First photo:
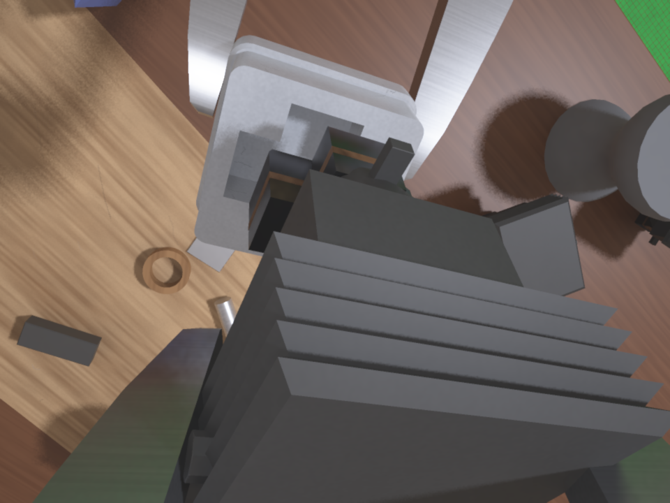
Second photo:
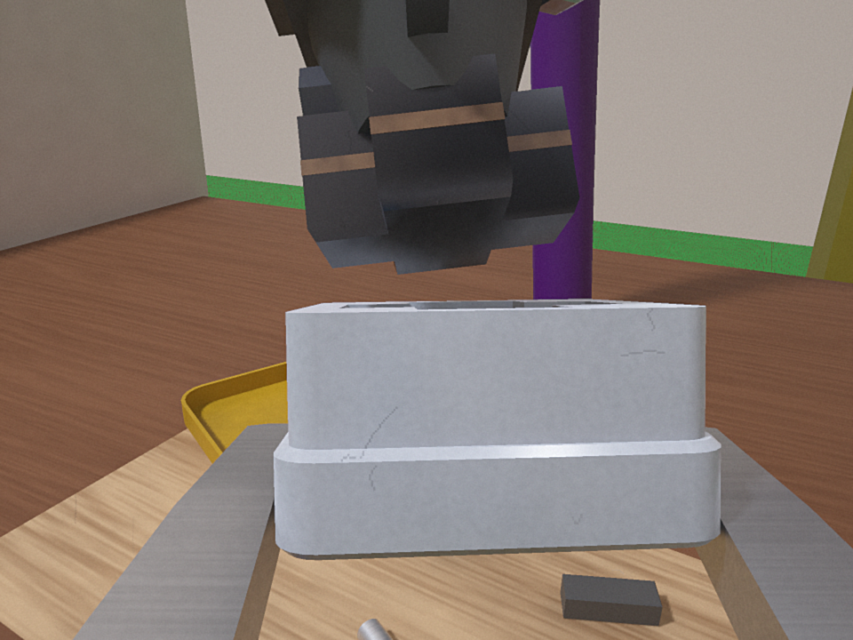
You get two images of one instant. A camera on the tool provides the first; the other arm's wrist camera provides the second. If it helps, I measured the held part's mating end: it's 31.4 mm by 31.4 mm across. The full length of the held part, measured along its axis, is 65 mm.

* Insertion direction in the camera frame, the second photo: [0.01, 1.00, 0.05]

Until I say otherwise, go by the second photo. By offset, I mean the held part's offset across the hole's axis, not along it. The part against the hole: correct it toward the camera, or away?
away

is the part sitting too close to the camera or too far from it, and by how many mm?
too close to the camera, 3.7 mm

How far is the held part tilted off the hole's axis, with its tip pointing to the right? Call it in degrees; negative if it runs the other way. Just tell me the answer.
7

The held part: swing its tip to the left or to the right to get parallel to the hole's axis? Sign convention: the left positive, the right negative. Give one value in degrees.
7
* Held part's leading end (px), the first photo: [329, 192]
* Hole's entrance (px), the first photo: [304, 184]

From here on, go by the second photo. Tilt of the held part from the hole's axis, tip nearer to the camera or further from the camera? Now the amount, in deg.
Nearer, 11°

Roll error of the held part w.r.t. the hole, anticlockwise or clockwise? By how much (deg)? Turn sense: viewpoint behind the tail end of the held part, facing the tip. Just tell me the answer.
Clockwise, 3°
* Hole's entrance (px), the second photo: [474, 304]
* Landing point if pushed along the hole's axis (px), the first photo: [326, 176]
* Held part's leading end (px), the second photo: [444, 242]
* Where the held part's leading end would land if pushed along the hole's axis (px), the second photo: [444, 305]

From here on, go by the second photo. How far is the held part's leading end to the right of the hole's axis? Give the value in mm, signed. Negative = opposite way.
-3.8

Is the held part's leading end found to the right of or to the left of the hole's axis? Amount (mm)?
Left, 3.8 mm
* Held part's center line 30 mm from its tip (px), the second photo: [416, 21]

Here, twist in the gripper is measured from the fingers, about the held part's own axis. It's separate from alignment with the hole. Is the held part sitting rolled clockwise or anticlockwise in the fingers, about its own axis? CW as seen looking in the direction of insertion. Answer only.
Clockwise
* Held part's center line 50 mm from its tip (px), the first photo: [362, 407]
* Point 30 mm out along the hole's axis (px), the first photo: [311, 257]
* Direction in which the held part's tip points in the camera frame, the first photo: [-0.10, -0.71, 0.70]
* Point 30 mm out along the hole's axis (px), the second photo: [472, 69]

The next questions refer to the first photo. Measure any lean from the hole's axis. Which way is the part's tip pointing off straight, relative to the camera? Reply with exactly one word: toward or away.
toward

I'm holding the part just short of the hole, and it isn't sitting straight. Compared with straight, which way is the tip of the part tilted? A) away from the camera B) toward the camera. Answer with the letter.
B
